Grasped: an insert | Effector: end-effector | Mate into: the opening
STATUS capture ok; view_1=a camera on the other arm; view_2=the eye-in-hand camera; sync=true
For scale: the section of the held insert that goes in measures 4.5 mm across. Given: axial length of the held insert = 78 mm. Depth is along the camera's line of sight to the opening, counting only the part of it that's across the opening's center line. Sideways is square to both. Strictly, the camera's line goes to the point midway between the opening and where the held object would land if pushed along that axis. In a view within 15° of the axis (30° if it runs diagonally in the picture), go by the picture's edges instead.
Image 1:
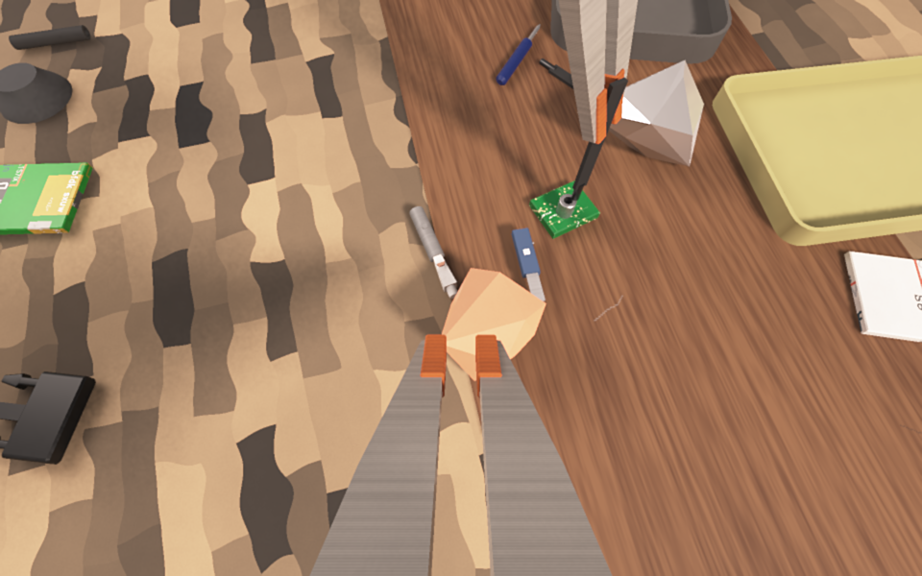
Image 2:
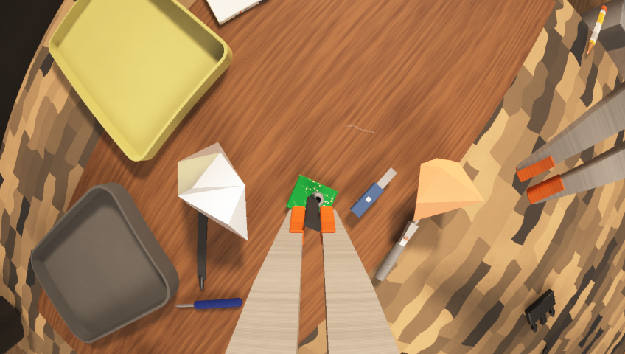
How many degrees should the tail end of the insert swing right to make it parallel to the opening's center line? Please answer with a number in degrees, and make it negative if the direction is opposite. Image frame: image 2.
0.0

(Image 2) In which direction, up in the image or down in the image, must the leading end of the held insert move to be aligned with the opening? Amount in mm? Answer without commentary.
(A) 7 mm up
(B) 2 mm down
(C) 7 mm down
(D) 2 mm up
B
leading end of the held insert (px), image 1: (575, 197)
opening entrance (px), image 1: (568, 200)
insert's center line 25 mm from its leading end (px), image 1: (586, 168)
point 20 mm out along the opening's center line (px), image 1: (576, 177)
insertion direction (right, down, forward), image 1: [0.00, 0.42, 0.91]
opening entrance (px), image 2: (317, 200)
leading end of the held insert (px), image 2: (312, 197)
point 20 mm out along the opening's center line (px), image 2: (317, 205)
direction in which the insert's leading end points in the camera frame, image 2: [0.00, -0.10, 1.00]
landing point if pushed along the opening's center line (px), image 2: (312, 197)
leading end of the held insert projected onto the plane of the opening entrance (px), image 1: (574, 198)
